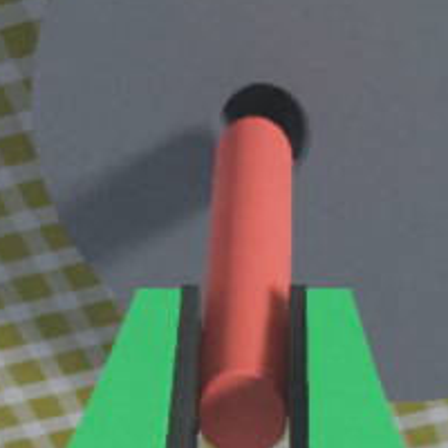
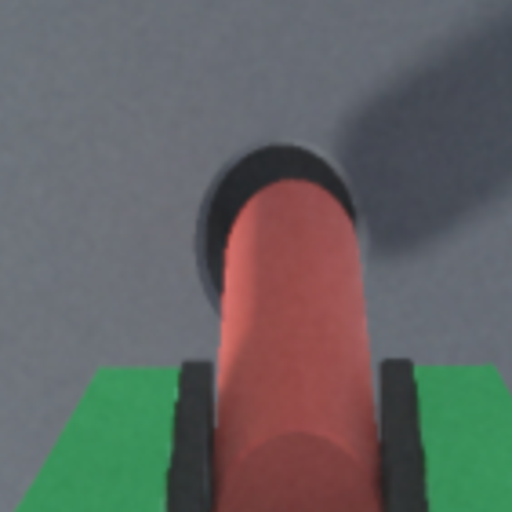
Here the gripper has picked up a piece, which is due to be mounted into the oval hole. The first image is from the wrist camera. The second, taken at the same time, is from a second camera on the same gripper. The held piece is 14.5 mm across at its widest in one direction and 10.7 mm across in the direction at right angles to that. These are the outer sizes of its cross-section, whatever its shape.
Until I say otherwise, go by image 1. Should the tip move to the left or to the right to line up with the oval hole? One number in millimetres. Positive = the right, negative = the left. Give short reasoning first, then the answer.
Tip at (254, 158), oval hole at (261, 135)
Gap along the axis ≈ 5.8 mm
Pushed straight in, it lands at (255, 135)
Its miss has a component of 6.3 px to the left
Scale that way ≈ 6.91 px/mm
Offset = 6.3 / 6.91 = 0.9 mm
Answer: 0.9
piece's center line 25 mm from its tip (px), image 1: (248, 271)
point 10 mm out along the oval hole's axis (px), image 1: (259, 176)
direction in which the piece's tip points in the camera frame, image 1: [0.01, -0.63, 0.78]
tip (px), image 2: (293, 266)
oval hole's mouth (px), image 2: (281, 243)
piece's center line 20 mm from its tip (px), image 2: (294, 354)
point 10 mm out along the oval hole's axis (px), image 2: (281, 283)
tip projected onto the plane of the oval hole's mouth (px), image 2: (292, 244)
